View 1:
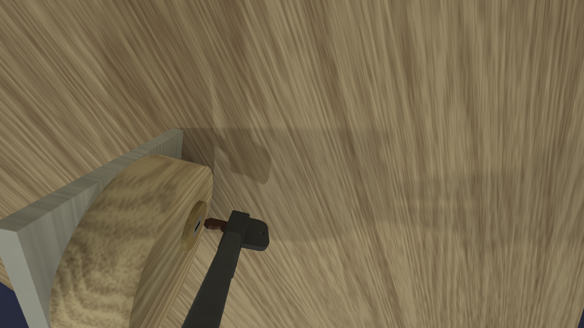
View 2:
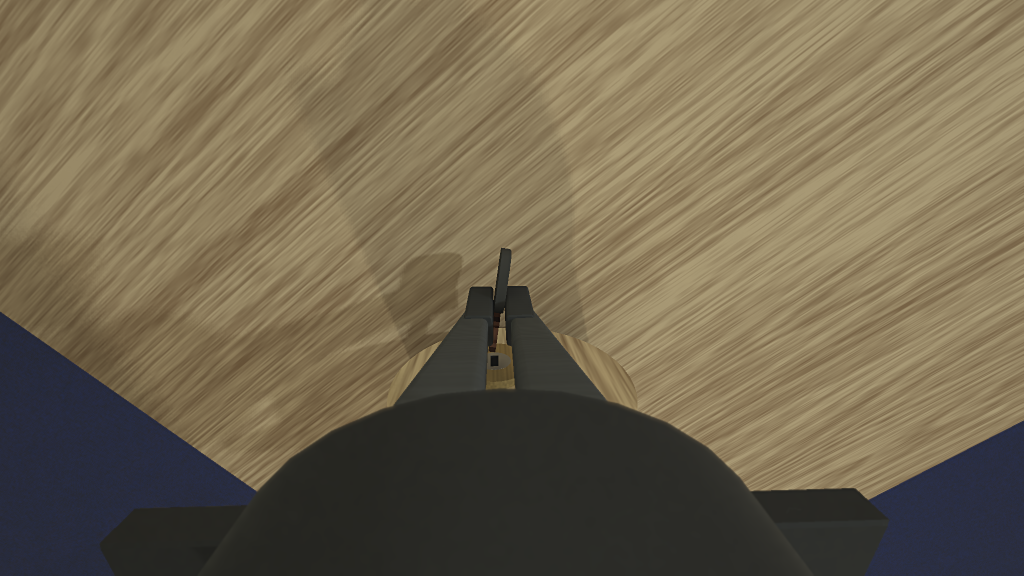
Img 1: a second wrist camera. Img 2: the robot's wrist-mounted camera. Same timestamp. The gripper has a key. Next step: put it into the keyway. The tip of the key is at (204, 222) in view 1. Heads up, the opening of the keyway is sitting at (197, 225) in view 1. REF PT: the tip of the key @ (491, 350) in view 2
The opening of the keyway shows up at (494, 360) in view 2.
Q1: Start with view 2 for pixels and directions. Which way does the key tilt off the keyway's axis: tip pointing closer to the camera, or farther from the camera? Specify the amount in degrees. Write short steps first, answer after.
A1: If it were straight, the key would be seen about 61° from end-on
It's seen about 71° from end-on
Its back end leans 71 - 61 = 10° farther from the camera, so its tip points closer to the camera
=> 10° closer

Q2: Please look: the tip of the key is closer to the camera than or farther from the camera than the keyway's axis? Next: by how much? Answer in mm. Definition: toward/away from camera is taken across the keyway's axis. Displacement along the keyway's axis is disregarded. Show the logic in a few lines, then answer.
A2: View 2: tip at (491, 350), keyway at (494, 360)
View 1: tip at (204, 222), keyway at (197, 225)
Let g be the gap along the axis, d the offset away from view 2's camera, and s the offset to the right in view 2
s ≈ -1.0 mm
In view 2 it looks 4.2 mm out along the axis: 0.86 g + 0.51 d = 4.2
In view 1 it looks -2.9 mm across the axis (down is positive): -0.71 d + 0.7 s = -2.9
Solving: g = 3.0 mm, d = 3.1 mm
=> 3.1 mm farther

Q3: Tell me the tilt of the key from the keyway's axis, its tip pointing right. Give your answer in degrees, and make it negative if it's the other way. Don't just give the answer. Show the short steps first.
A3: Tip at (491, 350)
30 mm back along its center line: (501, 282)
If it were straight, that would be at (490, 285)
The difference has a component of 11.5 px right
At about 2.45 px/mm, that's 11.5 / 2.45 = 4.7 mm
Its back end leans asin(4.7 / 30) = 9° that way, so its tip points left
=> -9

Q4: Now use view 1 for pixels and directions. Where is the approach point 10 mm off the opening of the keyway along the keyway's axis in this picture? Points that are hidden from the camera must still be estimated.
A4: (213, 229)

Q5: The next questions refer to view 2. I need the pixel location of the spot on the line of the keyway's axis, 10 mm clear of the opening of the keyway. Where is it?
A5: (493, 339)

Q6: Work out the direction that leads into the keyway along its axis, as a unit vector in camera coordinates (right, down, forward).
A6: [0.01, 0.94, 0.34]

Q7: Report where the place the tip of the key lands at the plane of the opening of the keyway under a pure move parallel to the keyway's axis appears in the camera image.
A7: (492, 357)

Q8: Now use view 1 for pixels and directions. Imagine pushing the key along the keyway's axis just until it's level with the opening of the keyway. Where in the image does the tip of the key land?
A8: (199, 221)
